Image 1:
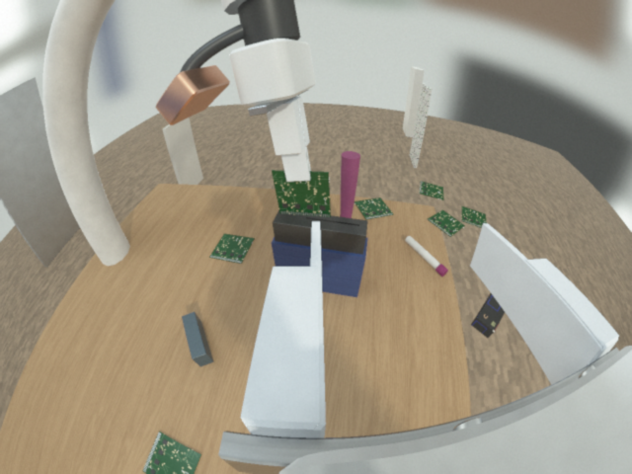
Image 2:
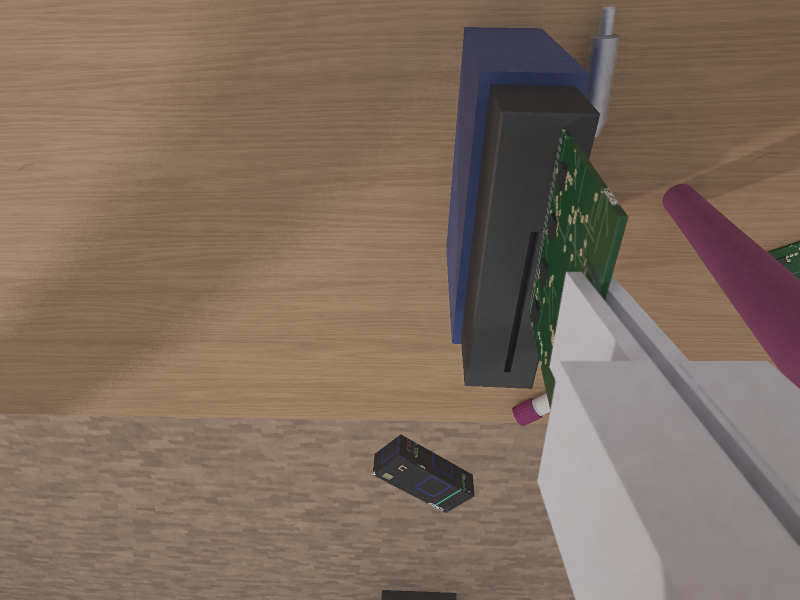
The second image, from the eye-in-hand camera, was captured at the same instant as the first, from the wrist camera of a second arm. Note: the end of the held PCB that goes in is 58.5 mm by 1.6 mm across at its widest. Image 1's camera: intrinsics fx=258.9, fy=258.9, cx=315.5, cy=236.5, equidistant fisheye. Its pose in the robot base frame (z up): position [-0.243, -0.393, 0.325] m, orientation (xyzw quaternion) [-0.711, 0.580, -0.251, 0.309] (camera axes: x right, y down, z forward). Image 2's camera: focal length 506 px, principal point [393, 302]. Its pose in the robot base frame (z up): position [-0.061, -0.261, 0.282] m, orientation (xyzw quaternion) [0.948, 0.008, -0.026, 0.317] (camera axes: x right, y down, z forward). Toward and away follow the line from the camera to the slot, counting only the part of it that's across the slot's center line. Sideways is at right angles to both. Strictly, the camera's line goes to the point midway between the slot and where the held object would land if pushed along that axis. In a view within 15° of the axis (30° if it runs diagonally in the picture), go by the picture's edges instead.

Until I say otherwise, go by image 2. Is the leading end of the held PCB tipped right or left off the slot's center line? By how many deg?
right, 1 degree

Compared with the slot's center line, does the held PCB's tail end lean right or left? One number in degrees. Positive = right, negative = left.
-1

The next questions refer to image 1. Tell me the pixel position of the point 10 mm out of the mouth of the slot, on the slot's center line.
[332, 214]

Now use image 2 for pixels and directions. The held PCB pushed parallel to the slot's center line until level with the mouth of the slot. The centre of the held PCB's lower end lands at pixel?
[544, 226]

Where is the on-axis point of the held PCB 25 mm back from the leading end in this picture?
[560, 271]

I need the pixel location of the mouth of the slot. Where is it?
[519, 309]

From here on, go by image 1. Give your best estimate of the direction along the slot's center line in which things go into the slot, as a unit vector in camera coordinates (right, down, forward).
[0.00, 0.73, 0.68]

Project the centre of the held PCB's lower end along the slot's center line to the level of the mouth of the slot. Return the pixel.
[304, 216]

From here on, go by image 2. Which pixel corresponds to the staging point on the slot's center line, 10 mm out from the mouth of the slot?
[524, 328]

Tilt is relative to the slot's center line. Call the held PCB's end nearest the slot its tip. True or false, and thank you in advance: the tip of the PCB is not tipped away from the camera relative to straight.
False

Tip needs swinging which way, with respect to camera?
Toward the camera.

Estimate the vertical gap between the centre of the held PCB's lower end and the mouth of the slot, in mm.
2.0 mm

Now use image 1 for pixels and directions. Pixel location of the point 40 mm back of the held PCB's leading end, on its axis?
[301, 185]

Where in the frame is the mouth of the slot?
[332, 221]

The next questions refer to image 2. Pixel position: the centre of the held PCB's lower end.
[545, 229]

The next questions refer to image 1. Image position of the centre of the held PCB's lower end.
[304, 215]

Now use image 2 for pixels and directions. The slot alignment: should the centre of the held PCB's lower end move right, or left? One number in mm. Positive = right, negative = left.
-14.6

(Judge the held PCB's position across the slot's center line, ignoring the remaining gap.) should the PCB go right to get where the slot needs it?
no

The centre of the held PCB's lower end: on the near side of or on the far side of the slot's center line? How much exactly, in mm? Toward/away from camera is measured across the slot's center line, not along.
near side, 28.2 mm

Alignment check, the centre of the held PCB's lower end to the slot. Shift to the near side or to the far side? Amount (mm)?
far side, 28.2 mm

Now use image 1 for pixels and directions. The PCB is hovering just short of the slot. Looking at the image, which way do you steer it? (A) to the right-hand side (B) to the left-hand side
A
